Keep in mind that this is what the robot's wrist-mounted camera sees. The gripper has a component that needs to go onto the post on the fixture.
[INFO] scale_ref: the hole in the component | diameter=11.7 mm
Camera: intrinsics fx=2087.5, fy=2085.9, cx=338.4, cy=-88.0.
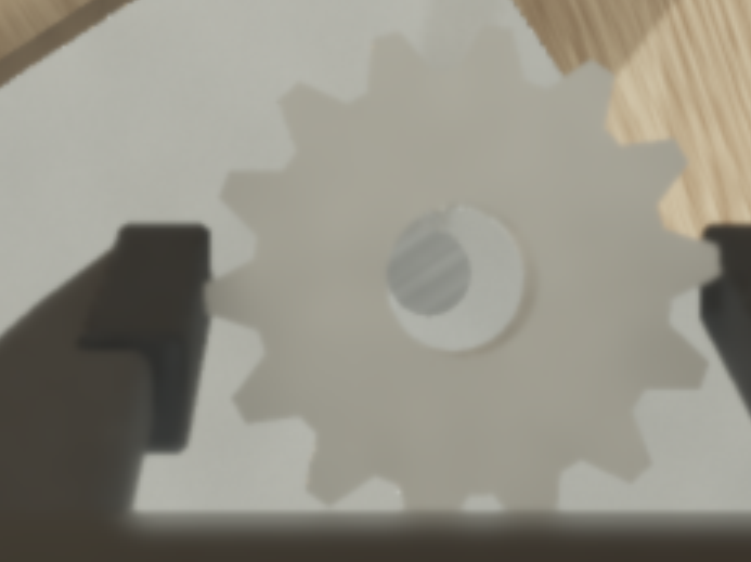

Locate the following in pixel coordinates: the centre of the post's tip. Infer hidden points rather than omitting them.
(428, 273)
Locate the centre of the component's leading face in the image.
(452, 278)
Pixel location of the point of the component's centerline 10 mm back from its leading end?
(459, 279)
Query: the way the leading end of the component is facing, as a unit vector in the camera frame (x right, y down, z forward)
[0.00, 0.17, 0.99]
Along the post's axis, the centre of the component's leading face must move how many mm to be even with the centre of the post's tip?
Hard to tell from nearly end-on: roughly 40 to 64 mm. A look from the side would help.
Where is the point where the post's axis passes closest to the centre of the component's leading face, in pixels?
(451, 319)
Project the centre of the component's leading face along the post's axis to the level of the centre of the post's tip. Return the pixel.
(429, 241)
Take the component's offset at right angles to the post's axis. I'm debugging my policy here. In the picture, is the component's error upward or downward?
Upward
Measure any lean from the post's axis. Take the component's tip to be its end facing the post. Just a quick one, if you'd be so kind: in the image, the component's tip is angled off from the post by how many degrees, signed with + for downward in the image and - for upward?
+4.4°
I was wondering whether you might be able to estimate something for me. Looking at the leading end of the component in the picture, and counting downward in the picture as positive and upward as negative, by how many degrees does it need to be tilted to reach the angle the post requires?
-4.4°
